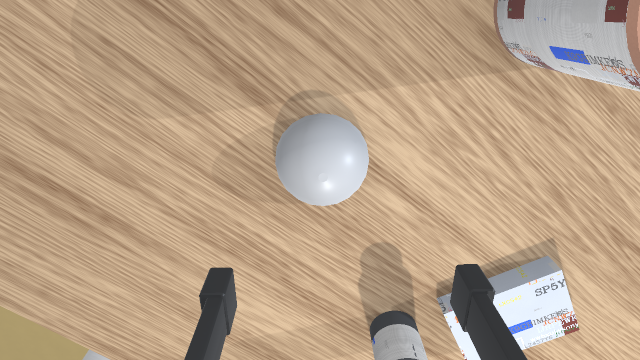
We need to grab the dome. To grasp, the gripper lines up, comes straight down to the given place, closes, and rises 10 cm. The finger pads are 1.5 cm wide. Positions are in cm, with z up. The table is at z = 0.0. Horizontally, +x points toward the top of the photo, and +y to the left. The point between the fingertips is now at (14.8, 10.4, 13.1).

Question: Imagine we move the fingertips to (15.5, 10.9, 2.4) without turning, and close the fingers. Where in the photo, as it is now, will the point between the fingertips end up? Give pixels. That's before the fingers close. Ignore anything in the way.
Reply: (323, 162)

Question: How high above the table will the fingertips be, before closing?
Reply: 2.4 cm

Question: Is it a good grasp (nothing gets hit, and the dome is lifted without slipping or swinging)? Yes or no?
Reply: No
